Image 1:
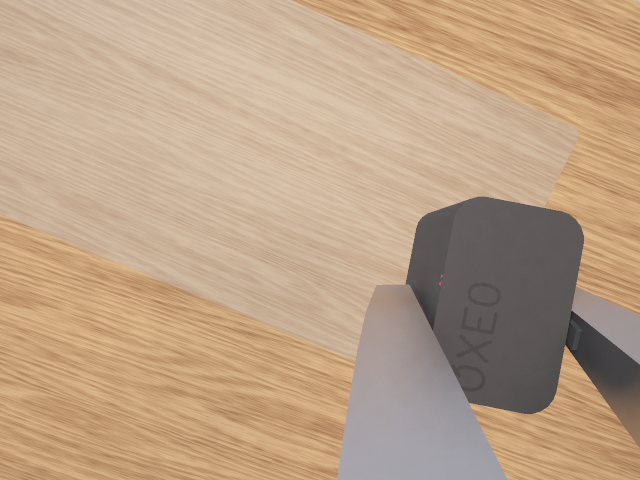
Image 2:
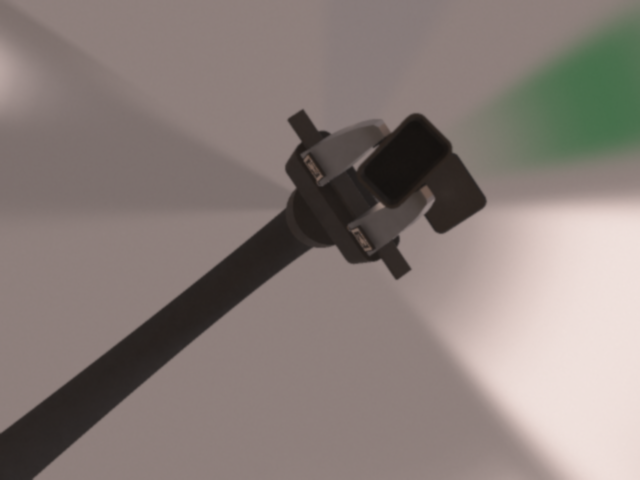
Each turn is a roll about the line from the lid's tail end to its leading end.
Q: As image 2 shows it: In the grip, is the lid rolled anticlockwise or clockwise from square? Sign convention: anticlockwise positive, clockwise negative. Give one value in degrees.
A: +11
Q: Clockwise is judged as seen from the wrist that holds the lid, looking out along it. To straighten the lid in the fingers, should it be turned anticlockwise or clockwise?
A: Anticlockwise
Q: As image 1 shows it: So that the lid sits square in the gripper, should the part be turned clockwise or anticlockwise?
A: Anticlockwise
